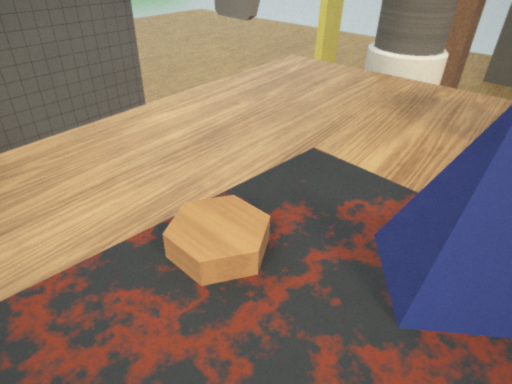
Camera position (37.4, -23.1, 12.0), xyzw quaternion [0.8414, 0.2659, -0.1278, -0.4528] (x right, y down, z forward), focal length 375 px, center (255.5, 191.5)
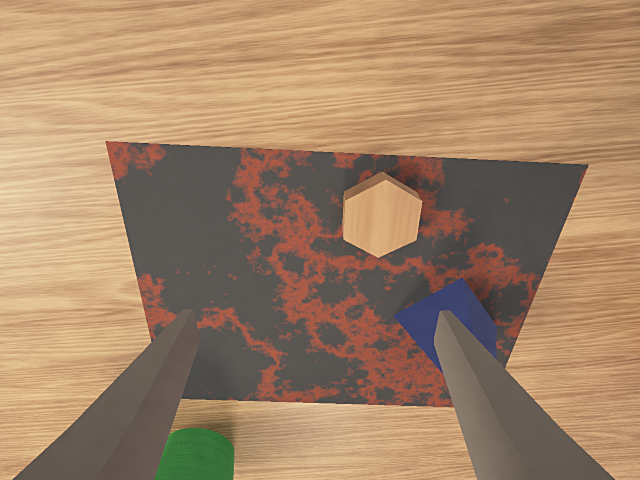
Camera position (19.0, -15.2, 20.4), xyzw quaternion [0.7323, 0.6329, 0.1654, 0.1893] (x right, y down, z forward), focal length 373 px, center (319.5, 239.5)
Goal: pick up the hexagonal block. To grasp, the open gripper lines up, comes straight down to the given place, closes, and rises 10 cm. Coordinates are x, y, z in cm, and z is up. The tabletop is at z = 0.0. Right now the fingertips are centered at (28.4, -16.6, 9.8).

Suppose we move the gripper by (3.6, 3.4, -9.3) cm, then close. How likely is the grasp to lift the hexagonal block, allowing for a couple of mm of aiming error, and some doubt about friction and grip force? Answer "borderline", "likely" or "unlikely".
unlikely

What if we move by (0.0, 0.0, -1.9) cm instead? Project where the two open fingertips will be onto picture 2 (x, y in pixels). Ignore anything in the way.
(210, 292) and (424, 294)

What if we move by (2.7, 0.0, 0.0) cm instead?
(216, 374) and (436, 374)
